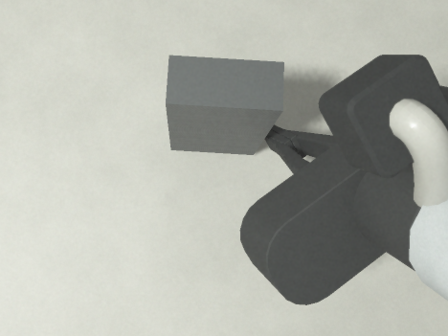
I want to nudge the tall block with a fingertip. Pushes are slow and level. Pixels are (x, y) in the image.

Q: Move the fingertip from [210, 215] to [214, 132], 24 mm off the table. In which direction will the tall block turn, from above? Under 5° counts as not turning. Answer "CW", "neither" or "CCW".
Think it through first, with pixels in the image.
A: In the image, it goes mostly up.
The center of mass is at [218, 113]. Projected to the push's height, it's at [214, 127].
The push's line passes through the center of mass.
Pushing up, through the center of mass, slides it with almost no turn.
Answer: neither
